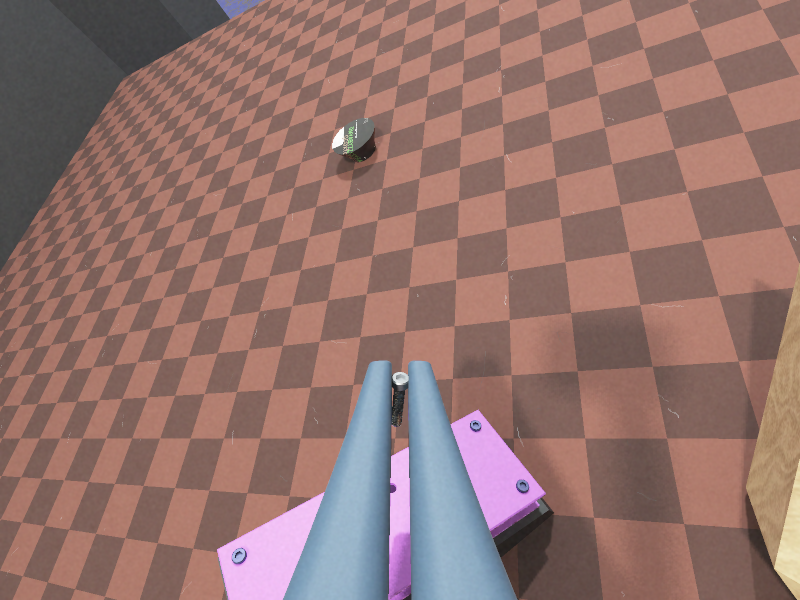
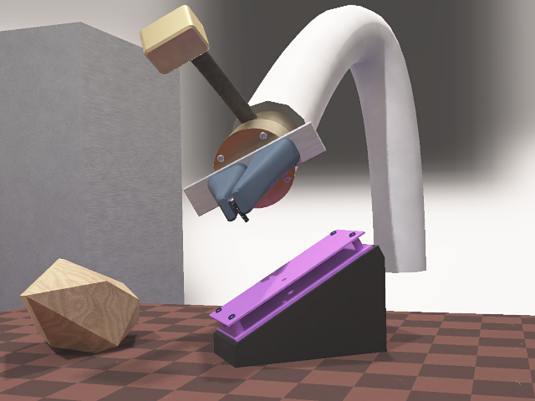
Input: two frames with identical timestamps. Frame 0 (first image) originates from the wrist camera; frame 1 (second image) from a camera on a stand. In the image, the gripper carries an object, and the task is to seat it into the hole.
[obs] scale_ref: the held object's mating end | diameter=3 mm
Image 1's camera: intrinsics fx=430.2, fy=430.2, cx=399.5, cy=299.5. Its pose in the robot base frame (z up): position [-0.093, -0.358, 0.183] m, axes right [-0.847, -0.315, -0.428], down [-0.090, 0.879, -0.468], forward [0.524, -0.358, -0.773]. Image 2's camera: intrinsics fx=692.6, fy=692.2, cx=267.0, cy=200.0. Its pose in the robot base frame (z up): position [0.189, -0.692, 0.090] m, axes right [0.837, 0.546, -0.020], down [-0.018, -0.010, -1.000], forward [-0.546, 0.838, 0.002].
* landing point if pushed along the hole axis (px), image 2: (281, 280)
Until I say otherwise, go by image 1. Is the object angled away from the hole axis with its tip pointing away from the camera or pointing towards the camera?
towards
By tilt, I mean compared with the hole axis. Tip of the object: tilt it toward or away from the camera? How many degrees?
Away, 10.5°
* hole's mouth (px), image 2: (283, 279)
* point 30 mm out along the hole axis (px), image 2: (258, 235)
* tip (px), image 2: (247, 221)
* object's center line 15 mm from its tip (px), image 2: (232, 200)
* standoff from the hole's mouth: 40.4 mm
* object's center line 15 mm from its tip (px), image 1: (400, 381)
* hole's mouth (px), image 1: (391, 487)
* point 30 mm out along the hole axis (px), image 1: (390, 442)
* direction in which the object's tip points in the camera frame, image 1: [-0.07, 0.84, 0.54]
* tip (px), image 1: (396, 422)
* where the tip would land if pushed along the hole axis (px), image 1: (396, 487)
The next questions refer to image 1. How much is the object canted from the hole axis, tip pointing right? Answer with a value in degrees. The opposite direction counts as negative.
-4.5
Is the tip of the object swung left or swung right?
It's swung left.
